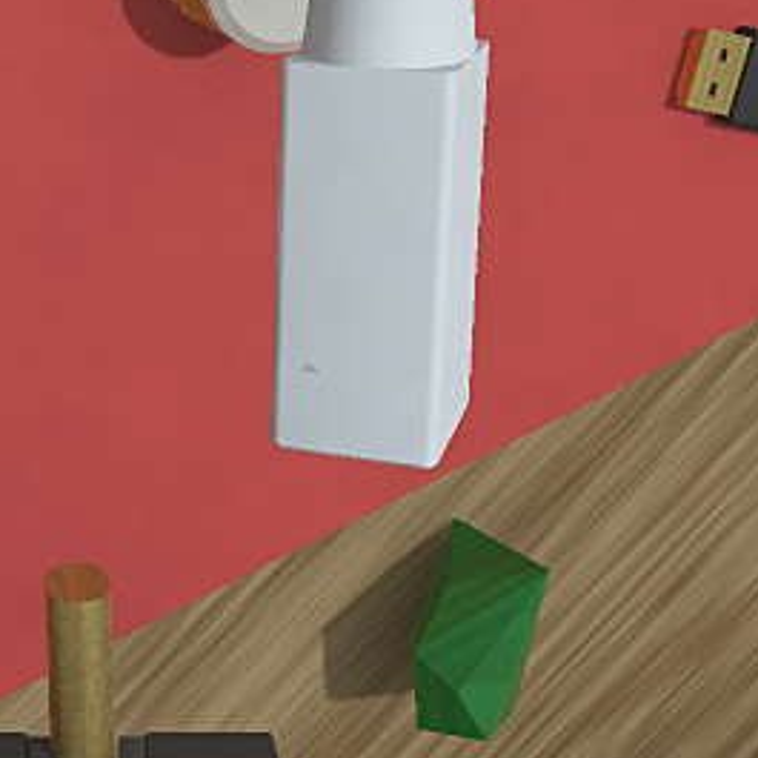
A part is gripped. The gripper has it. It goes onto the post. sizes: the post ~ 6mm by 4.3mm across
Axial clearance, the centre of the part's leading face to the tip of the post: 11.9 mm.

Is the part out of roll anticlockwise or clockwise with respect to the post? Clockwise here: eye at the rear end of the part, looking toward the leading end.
clockwise
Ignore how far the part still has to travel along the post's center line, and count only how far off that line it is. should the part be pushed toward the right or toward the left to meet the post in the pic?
toward the left
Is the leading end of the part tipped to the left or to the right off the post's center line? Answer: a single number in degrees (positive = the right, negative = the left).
-1.5
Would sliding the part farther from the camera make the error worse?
No
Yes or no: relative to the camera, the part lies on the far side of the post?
No
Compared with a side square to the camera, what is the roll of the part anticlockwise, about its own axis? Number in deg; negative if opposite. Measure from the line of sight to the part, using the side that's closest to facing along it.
-11.8
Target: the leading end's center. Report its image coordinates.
(372, 425)
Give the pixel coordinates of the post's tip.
(77, 582)
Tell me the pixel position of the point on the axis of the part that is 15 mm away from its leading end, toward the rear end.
(381, 201)
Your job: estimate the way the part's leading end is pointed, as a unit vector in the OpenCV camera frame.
[0.00, 0.97, 0.26]
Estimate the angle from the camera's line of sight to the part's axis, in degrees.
68.4
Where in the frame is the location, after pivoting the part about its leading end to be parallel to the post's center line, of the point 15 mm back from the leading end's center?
(375, 201)
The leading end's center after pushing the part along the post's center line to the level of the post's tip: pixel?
(369, 593)
